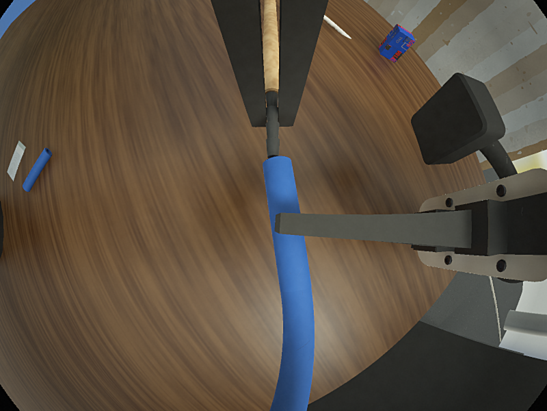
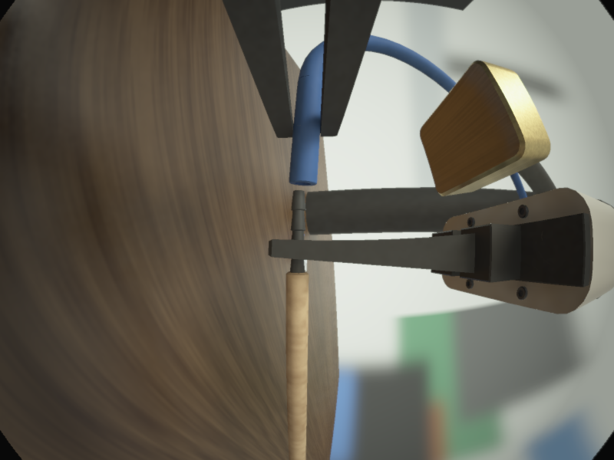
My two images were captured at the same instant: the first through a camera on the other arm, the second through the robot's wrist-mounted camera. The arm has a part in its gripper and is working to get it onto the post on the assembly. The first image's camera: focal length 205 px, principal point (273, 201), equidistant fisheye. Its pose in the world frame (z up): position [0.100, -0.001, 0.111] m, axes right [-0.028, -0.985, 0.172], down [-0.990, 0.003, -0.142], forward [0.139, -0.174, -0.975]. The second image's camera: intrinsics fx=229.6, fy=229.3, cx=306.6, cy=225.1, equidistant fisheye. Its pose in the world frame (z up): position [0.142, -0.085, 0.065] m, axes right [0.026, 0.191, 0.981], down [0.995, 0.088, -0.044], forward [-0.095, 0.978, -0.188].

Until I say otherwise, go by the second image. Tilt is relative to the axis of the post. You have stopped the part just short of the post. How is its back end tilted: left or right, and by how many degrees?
Right, 3°
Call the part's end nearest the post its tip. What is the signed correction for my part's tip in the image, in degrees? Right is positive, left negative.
3°
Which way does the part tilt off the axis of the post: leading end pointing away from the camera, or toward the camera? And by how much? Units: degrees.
7 degrees away
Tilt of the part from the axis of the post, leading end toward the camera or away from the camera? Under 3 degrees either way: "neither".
away
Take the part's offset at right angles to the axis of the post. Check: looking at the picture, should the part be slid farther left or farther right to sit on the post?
Farther left
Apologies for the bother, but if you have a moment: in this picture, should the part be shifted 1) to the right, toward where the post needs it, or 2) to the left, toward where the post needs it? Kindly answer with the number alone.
2
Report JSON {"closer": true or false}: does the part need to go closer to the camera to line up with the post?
{"closer": false}
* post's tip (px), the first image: (273, 157)
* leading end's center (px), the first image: (276, 162)
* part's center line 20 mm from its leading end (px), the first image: (286, 223)
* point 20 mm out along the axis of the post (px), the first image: (274, 217)
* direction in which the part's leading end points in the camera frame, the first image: [-0.14, -0.96, 0.23]
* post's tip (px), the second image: (298, 191)
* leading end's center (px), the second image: (302, 183)
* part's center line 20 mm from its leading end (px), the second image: (306, 127)
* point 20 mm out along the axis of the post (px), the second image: (300, 137)
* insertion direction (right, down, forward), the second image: [-0.01, 0.99, -0.10]
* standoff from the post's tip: 2.3 mm
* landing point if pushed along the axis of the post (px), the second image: (302, 190)
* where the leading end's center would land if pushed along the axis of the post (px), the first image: (276, 155)
